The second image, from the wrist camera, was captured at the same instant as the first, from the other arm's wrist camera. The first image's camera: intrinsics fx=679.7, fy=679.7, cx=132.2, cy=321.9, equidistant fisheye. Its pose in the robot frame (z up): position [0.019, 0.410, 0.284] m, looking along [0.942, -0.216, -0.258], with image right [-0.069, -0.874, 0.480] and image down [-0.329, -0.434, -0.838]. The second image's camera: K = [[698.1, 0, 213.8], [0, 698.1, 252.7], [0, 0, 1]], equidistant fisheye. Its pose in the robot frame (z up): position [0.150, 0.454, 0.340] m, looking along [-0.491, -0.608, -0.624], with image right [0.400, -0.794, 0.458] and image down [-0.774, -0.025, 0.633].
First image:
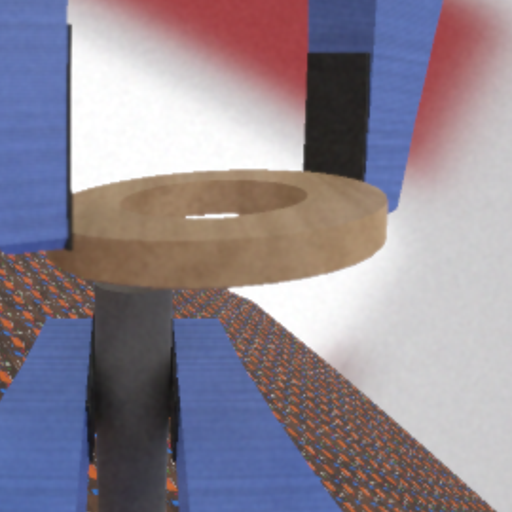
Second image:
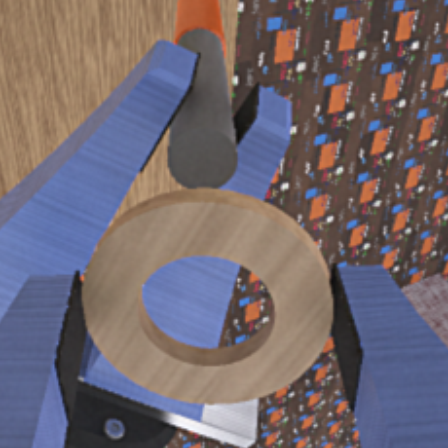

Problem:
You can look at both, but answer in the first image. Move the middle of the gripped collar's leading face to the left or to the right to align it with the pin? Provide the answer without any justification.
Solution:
Left
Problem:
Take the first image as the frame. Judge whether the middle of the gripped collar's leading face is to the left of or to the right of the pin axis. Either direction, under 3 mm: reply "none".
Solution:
Right
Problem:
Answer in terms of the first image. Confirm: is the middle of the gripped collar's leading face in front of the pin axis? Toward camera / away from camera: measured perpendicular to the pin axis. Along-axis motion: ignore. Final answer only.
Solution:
Yes
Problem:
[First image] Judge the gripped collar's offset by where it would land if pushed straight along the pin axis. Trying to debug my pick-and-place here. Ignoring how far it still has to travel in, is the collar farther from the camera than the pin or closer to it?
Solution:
Closer
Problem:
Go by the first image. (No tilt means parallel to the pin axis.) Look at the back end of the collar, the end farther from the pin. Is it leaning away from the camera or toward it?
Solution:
Toward it
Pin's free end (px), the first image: (133, 281)
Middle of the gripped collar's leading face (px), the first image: (215, 235)
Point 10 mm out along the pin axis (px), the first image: (134, 209)
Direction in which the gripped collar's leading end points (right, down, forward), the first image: [0.08, 0.93, 0.36]
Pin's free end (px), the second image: (202, 160)
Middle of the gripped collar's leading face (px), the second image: (208, 296)
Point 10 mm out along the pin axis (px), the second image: (203, 191)
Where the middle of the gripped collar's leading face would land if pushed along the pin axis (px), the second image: (206, 260)
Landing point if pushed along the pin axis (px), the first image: (211, 320)
